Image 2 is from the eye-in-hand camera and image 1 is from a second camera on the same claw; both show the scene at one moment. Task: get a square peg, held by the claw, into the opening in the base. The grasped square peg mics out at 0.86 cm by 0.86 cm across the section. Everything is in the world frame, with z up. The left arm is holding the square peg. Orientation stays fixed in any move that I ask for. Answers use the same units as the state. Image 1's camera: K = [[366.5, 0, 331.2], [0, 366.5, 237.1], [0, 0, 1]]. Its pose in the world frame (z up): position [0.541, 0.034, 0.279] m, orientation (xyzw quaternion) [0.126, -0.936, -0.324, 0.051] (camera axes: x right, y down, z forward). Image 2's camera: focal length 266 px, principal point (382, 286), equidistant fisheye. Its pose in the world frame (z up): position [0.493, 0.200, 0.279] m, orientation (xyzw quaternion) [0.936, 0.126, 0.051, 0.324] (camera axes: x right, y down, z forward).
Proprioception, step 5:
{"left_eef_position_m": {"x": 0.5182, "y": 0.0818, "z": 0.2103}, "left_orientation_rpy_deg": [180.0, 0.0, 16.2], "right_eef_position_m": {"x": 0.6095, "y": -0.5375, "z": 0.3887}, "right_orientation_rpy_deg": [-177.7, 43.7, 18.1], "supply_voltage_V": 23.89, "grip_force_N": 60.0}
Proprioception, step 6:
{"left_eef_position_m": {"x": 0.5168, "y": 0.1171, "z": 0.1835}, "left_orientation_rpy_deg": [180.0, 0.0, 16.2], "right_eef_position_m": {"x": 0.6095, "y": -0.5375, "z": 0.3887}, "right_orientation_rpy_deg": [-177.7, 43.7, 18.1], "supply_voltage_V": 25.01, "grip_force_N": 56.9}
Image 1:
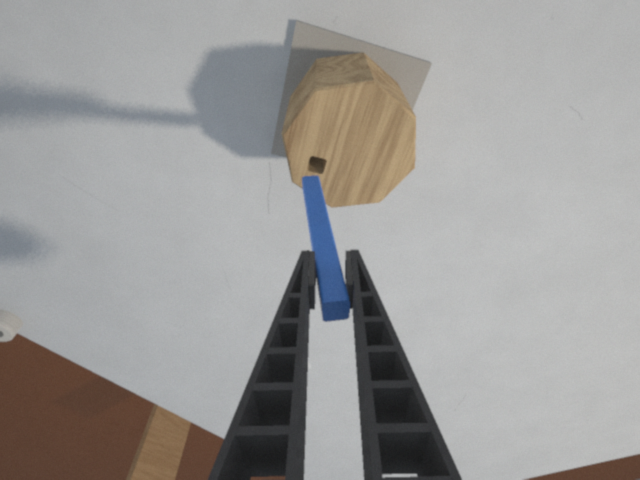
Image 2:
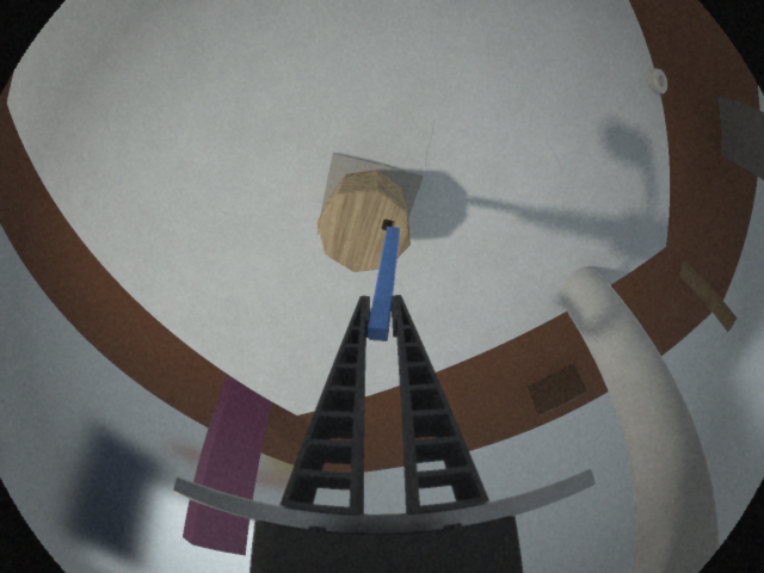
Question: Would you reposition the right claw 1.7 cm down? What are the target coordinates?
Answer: {"x": 0.6095, "y": -0.5375, "z": 0.3717}
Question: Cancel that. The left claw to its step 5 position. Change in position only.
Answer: {"x": 0.0014, "y": -0.0353, "z": 0.0268}
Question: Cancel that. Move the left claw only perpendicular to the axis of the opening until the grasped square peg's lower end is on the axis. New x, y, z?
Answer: {"x": 0.5147, "y": 0.1144, "z": 0.1835}
